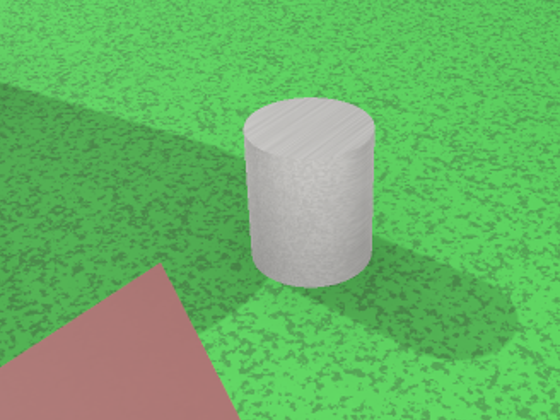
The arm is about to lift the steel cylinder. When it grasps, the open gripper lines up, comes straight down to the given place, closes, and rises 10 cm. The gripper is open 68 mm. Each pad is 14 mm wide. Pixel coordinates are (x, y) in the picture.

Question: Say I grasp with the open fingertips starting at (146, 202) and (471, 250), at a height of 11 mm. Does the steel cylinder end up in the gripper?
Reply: Yes.
